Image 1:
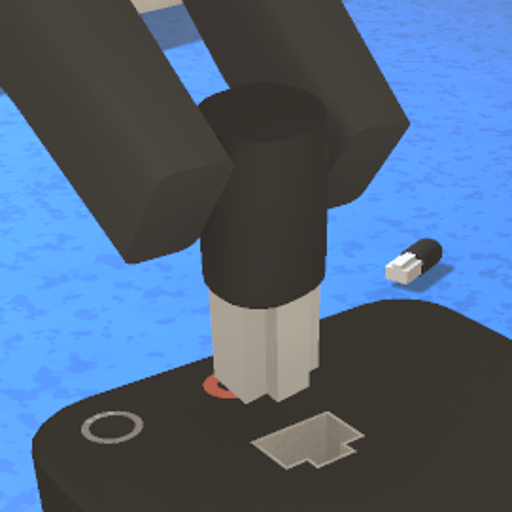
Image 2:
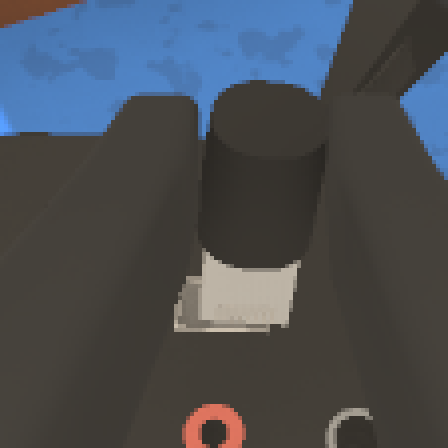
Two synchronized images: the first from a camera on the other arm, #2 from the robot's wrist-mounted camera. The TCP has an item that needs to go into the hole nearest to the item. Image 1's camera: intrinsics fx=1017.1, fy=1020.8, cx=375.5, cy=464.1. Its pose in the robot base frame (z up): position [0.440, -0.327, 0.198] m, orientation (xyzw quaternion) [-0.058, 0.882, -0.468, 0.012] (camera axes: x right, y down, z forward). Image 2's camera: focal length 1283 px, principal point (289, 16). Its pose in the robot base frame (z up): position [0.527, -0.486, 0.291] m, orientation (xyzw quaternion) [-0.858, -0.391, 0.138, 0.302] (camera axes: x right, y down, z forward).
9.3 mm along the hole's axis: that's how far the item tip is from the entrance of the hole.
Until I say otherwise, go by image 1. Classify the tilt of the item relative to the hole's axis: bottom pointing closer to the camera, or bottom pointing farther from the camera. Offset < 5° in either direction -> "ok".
Farther
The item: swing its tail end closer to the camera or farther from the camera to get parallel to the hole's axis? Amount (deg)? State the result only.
Farther, 11°
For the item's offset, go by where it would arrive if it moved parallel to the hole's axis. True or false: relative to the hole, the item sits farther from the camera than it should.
True
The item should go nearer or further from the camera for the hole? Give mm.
Nearer, 1 mm.
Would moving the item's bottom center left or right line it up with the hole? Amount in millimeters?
Right, 5 mm
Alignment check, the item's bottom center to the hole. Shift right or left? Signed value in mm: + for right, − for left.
5
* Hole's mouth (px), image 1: (308, 439)
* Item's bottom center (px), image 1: (266, 373)
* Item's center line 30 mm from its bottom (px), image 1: (262, 159)
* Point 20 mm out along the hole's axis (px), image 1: (307, 300)
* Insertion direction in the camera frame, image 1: [-0.03, 0.83, 0.56]
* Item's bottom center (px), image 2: (244, 302)
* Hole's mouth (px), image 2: (223, 304)
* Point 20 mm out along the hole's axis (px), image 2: (216, 233)
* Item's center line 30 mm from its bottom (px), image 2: (265, 150)
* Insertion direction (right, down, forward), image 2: [0.00, 0.63, 0.78]
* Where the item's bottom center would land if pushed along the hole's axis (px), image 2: (245, 333)
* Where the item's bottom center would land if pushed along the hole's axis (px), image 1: (268, 434)
